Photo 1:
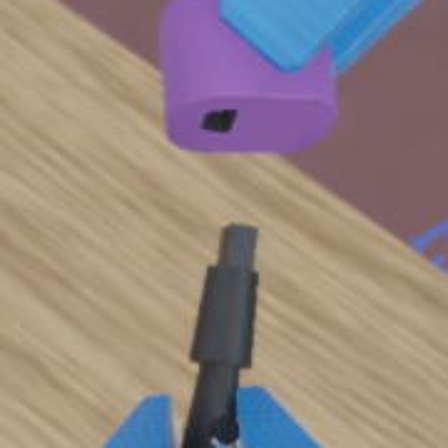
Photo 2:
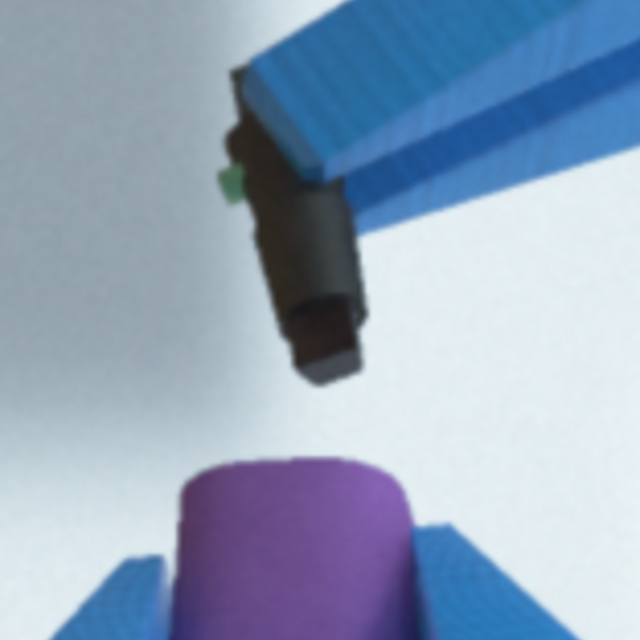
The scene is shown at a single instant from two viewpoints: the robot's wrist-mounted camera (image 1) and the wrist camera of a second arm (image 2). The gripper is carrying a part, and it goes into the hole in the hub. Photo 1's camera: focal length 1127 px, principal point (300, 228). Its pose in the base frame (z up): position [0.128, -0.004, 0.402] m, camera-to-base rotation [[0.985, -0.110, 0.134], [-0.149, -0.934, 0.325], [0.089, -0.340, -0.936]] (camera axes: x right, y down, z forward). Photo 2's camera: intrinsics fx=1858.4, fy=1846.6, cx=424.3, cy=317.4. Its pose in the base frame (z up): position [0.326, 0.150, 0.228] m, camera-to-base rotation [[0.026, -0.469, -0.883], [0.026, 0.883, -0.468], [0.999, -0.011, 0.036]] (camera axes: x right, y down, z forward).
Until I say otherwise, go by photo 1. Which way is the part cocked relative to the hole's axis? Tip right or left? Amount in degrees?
12.9° right

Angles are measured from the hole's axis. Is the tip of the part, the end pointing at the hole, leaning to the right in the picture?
Yes

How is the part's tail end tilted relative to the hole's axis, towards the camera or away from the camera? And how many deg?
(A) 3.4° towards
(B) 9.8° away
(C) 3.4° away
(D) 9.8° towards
B

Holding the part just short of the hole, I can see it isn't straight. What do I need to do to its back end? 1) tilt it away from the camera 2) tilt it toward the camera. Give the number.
2

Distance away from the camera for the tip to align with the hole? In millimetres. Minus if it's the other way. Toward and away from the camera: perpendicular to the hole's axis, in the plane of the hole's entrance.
-0.5

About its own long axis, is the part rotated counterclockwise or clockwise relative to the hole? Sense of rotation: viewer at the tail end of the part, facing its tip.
clockwise

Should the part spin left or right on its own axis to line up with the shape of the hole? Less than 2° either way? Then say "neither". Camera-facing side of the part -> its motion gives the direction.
left

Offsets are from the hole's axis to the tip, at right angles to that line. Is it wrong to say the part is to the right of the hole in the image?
No

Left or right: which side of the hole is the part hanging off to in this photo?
right
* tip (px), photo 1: (238, 227)
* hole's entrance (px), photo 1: (218, 121)
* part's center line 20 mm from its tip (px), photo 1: (222, 346)
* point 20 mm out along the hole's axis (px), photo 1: (228, 228)
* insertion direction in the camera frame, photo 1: [-0.11, -0.93, 0.35]
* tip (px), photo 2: (333, 369)
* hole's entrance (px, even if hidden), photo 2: (333, 542)
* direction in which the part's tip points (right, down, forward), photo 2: [0.19, 0.72, -0.67]
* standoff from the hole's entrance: 19.9 mm
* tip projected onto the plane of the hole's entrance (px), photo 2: (329, 535)
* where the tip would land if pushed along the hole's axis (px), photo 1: (228, 121)
